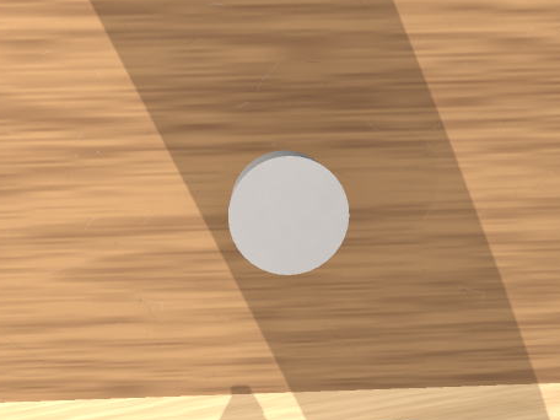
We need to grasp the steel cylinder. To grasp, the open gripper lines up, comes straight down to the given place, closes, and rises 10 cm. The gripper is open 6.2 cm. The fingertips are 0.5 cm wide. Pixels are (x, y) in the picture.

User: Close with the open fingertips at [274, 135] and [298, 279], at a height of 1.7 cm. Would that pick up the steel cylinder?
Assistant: Yes.
